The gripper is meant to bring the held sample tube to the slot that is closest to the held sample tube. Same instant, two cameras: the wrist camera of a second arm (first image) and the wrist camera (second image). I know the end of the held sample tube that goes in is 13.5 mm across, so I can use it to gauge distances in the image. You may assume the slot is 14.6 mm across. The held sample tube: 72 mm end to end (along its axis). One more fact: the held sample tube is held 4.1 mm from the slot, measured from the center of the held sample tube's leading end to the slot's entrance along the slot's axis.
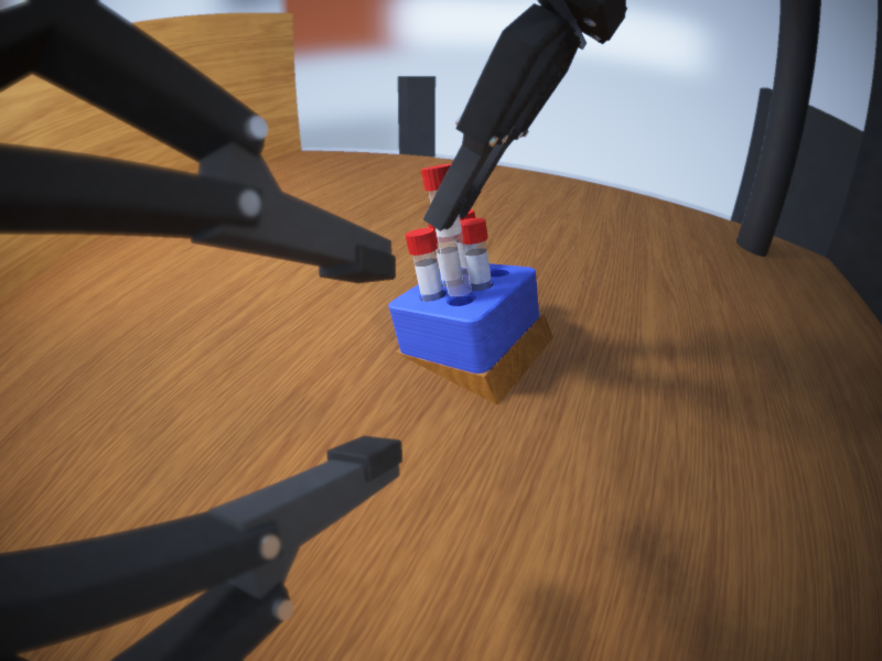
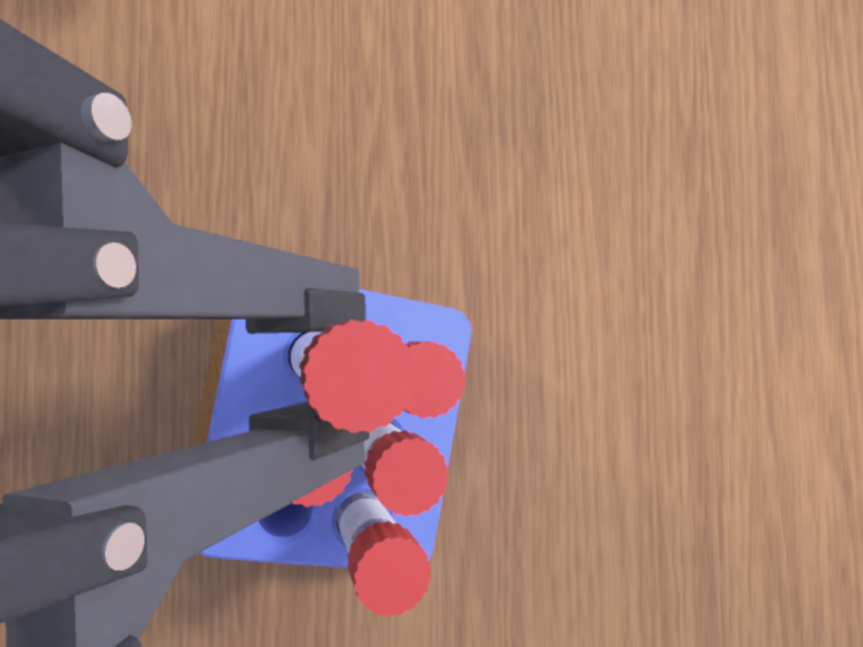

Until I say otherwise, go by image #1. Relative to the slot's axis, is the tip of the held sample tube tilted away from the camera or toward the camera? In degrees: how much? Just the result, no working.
0°
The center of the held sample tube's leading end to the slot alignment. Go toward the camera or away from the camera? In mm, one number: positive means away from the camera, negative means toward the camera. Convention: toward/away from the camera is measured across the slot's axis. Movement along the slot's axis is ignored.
-0.1
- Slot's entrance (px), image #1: (461, 299)
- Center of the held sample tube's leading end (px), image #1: (460, 293)
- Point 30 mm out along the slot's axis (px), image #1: (452, 250)
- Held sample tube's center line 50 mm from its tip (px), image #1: (444, 207)
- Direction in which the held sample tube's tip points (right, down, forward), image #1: [0.18, 0.86, 0.48]
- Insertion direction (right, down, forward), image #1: [0.18, 0.86, 0.48]
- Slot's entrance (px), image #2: (315, 355)
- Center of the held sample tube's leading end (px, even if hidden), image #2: (316, 356)
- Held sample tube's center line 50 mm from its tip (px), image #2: (341, 367)
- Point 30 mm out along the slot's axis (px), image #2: (327, 361)
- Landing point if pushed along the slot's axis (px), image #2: (315, 356)
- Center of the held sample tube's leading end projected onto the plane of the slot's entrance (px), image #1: (461, 299)
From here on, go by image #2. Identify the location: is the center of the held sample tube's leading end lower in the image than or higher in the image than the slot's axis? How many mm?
Lower, 0.1 mm
